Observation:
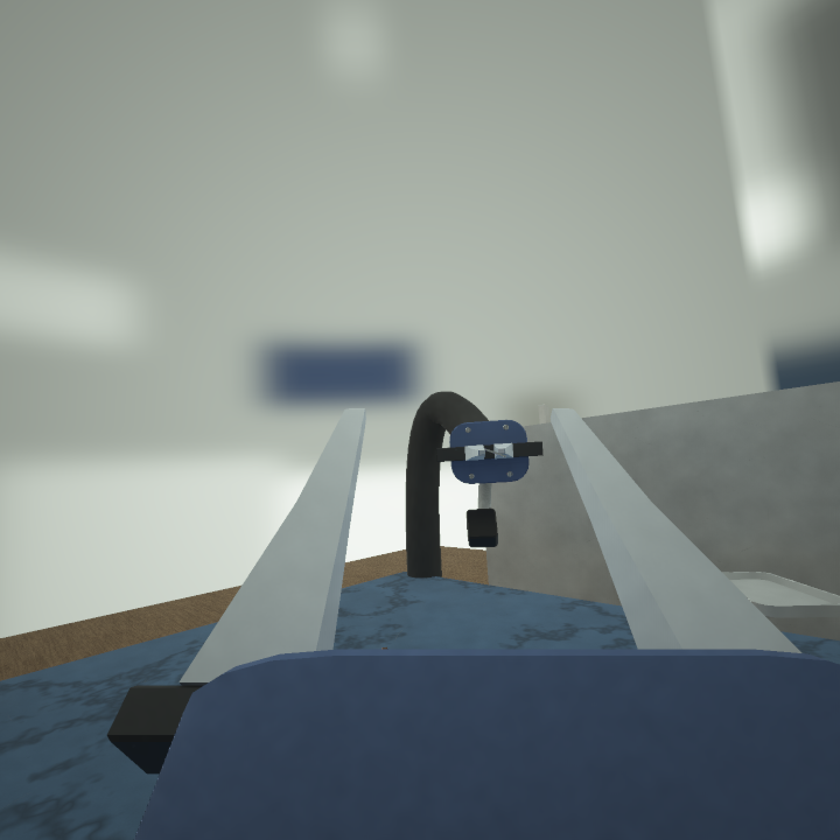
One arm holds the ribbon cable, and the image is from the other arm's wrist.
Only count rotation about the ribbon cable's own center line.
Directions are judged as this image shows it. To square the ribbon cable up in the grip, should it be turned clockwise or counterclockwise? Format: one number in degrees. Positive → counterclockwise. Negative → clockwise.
23

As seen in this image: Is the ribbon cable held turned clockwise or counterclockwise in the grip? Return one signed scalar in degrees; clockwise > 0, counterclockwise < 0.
23

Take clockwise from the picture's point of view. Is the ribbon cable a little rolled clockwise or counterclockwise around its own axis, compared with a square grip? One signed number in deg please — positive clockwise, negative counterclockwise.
23

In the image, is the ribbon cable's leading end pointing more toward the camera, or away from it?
toward
